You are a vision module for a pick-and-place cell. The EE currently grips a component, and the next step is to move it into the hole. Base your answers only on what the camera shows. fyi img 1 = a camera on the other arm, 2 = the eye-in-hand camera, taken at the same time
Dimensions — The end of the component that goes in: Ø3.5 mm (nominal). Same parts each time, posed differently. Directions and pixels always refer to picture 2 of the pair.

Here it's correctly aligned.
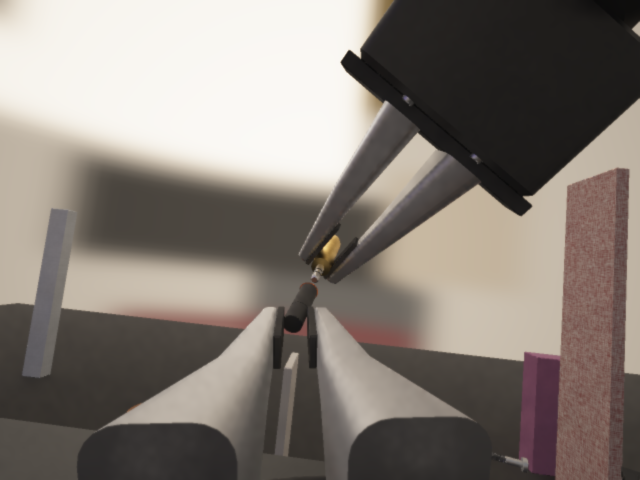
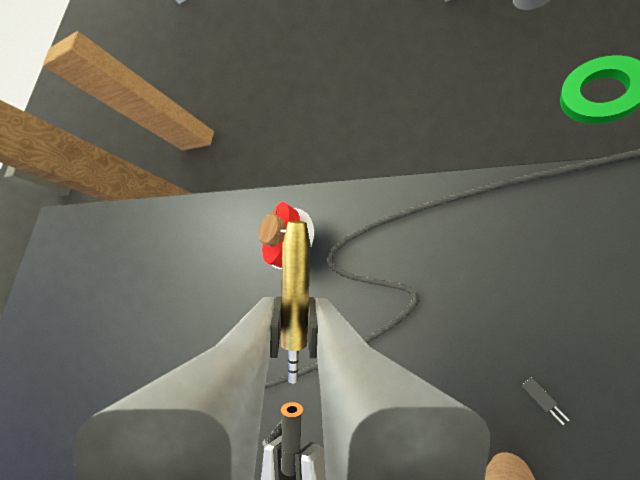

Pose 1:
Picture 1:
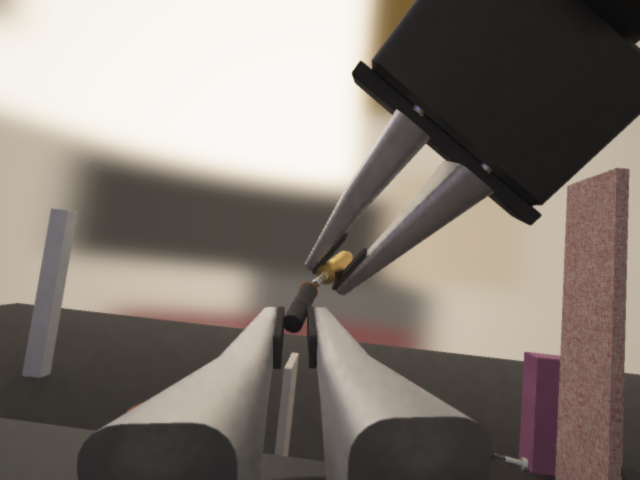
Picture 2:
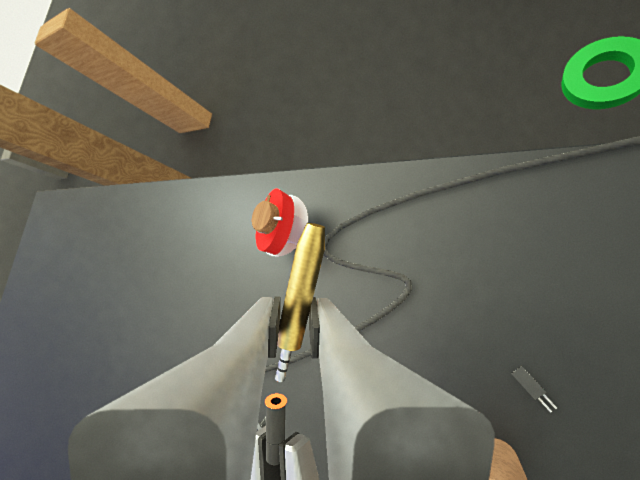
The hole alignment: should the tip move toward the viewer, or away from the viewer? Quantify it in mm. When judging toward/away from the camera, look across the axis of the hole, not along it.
0 mm
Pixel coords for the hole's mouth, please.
(276, 401)
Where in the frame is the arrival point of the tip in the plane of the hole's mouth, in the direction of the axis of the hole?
(279, 401)

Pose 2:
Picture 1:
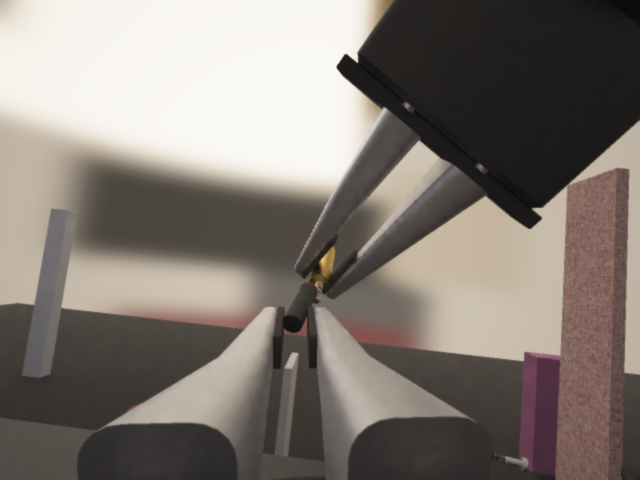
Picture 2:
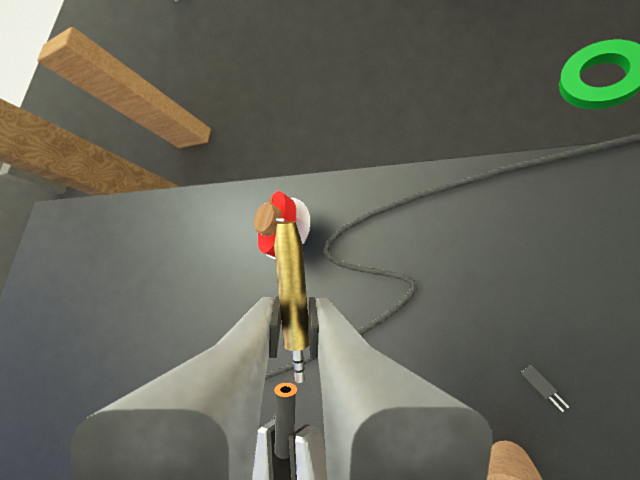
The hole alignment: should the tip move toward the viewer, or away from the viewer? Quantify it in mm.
Toward, 2 mm
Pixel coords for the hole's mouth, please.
(285, 389)
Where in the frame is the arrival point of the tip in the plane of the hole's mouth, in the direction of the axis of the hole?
(300, 385)
